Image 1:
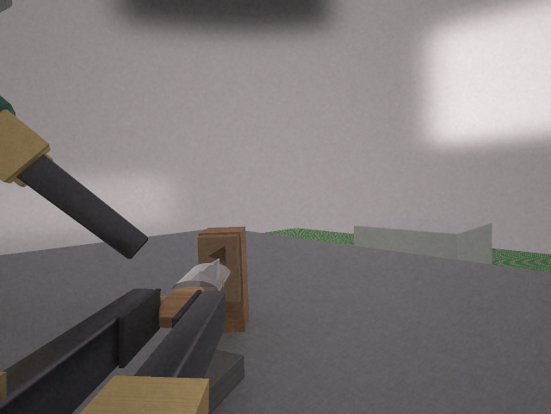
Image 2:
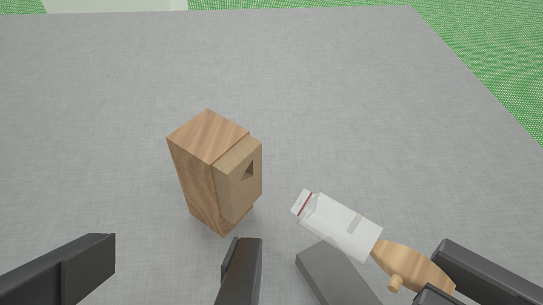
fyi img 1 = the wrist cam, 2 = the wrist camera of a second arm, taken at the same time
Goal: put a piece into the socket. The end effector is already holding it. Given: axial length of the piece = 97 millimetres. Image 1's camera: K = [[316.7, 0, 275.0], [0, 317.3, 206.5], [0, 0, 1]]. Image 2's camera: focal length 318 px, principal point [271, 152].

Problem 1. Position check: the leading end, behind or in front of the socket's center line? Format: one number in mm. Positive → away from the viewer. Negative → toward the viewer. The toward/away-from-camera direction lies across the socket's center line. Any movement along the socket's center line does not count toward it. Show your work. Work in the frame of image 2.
Image 2: leading end at [298, 201], socket at [248, 172]
Image 1: leading end at [213, 269], socket at [219, 255]
Let g be the gap along the axis, d the offset away from image 2's camera, and s the offset downward in image 2
s ≈ -1.0 mm
In image 2 it looks 37.3 mm out along the axis: 0.91 g + 0.42 d = 37.3
In image 1 it looks 2.9 mm across the axis (right is positive): 0.96 d - 0.26 s = 2.9
Solving: g = 39.7 mm, d = 2.7 mm
Answer: 2.7

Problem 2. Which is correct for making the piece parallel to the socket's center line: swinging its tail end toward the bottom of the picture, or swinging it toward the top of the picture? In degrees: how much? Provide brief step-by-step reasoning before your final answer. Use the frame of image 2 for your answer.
Leading end at [298, 201]
50 mm back along its center line: [369, 243]
If it were straight, that would be at [369, 243]
The difference has a component of 0.0 px toward the bottom of the picture
At about 1.71 px/mm, that's 0.0 / 1.71 = 0.0 mm
Its tail end leans asin(0.0 / 50) = 0° that way
Answer: 0 deg

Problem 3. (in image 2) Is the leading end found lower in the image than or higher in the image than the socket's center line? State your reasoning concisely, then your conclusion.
Leading end at [298, 201], socket at [248, 172]
Gap along the axis ≈ 40.0 mm
Pushed straight in, it lands at [250, 172]
Its miss has a component of 1.5 px toward the top of the picture
Scale that way ≈ 1.44 px/mm
Offset = 1.5 / 1.44 = 1.0 mm
Answer: Higher
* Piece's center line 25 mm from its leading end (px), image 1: [205, 278]
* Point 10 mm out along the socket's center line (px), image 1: [217, 258]
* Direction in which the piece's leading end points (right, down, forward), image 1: [0.01, -0.06, 1.00]
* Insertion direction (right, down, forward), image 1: [0.01, -0.06, 1.00]
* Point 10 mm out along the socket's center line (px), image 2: [259, 179]
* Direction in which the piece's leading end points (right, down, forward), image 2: [-0.80, -0.44, 0.39]
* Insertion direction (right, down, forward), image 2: [-0.80, -0.44, 0.39]
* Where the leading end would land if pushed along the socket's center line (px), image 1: [222, 257]

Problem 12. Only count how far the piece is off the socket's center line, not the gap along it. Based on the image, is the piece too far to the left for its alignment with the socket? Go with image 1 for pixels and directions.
No

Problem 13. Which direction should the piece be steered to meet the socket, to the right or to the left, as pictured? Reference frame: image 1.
It should be steered to the left.
